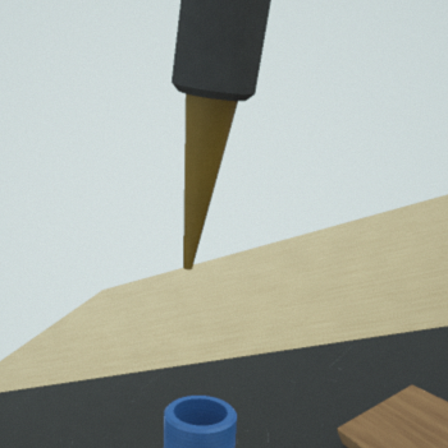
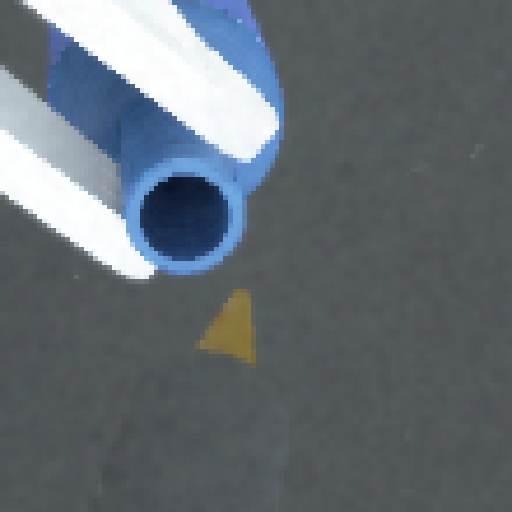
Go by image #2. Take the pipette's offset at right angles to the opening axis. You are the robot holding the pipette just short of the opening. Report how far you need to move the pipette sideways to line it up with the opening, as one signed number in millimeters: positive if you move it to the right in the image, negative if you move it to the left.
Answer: -3.3 mm
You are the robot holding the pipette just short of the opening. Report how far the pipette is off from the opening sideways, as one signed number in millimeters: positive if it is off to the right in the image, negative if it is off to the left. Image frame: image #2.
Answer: +3.3 mm
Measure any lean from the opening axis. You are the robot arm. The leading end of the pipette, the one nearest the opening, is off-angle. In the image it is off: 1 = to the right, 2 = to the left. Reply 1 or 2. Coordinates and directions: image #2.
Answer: 1
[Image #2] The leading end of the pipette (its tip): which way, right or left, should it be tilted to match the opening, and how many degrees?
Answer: Left, 9.7°
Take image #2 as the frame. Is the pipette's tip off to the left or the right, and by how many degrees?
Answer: The right, 9.7°
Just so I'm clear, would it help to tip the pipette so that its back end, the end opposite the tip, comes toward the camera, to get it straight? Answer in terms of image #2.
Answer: No
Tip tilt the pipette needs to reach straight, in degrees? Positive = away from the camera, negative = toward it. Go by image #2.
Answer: -2.9°
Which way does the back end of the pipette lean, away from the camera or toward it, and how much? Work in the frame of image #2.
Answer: Toward the camera, 2.9 degrees.
